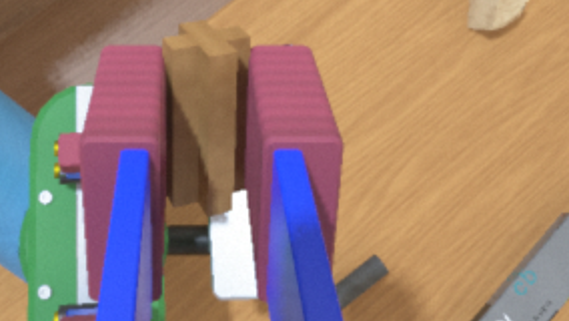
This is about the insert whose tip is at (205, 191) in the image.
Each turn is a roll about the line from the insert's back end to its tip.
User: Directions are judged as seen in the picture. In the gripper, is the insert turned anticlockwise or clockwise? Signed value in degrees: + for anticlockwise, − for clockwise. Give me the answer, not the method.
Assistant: 21

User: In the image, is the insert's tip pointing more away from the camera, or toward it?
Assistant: away
